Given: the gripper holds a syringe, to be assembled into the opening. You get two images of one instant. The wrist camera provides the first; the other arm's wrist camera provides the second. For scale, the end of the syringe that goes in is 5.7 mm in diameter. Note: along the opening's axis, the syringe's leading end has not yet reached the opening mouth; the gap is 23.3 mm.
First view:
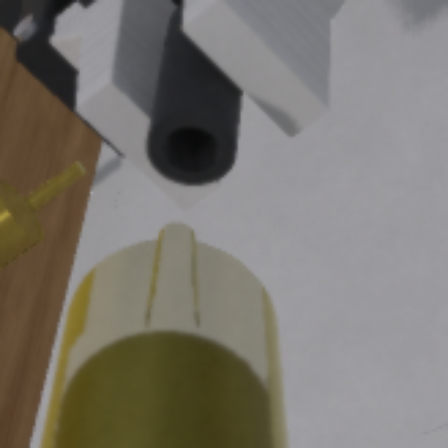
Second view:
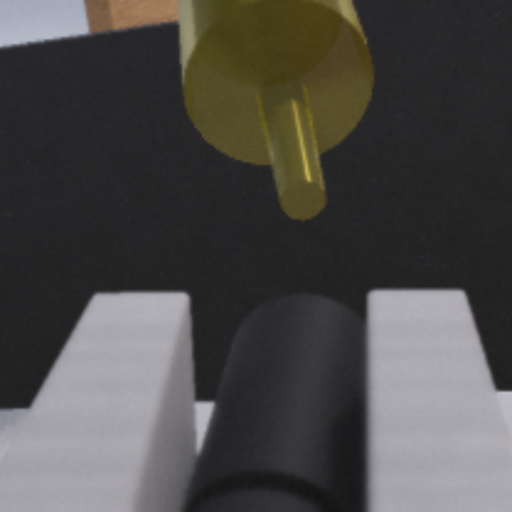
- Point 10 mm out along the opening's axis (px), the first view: [184, 196]
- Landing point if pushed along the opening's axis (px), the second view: [269, 329]
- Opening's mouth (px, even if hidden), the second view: [306, 363]
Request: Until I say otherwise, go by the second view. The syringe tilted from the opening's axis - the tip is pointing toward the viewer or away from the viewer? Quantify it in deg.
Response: Away, 6°
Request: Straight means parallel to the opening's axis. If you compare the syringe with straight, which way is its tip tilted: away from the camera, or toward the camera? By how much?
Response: Away from the camera, 6 degrees
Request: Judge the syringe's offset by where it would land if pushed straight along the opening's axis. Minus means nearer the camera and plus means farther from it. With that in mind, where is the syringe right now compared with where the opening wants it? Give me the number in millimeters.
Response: -2.1 mm
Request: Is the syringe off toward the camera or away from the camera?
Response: toward the camera
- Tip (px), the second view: [303, 200]
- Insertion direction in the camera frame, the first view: [0.09, -0.61, 0.79]
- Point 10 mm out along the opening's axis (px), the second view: [319, 298]
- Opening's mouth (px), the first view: [191, 150]
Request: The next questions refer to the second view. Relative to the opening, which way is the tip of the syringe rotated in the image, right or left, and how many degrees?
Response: Right, 15 degrees
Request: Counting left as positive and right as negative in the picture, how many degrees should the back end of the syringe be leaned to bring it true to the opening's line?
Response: -15°
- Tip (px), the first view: [176, 239]
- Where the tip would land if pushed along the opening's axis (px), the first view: [193, 125]
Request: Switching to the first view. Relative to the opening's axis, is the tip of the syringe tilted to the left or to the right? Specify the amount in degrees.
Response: Left, 2°
